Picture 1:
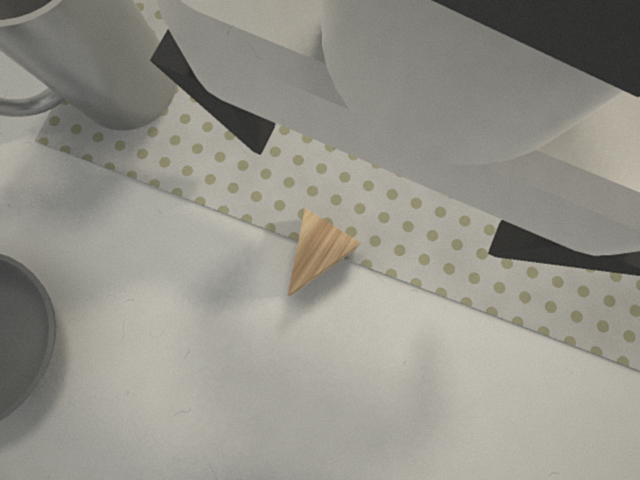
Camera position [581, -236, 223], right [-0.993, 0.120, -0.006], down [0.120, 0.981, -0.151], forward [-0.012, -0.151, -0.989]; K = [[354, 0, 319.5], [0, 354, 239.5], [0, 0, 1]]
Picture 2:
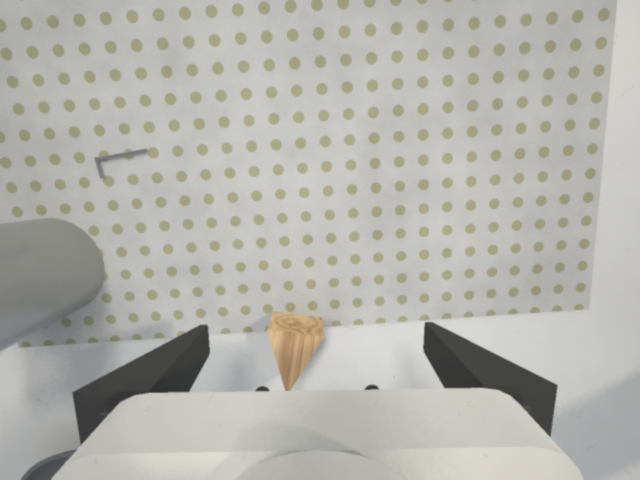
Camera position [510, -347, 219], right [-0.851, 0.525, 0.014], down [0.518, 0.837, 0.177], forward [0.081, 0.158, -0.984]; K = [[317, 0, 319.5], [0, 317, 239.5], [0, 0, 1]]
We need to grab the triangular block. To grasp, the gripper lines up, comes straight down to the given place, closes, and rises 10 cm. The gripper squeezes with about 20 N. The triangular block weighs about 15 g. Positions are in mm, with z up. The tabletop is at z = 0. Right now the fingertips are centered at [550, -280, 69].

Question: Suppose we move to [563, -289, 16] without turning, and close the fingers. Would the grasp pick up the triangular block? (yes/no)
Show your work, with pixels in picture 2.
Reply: Open fingertips: [212, 299] and [375, 297]
Their height above the table: 16 mm
Way in: clear.
Between the pads: nothing. They close 7 mm to the side of it.
Answer: no

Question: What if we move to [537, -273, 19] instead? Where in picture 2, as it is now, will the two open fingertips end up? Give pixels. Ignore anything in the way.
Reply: [256, 302] and [421, 300]

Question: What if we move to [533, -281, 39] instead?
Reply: [248, 298] and [431, 296]

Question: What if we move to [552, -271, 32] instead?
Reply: [234, 323] and [408, 321]

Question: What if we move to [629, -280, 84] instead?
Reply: [63, 435] and [292, 431]
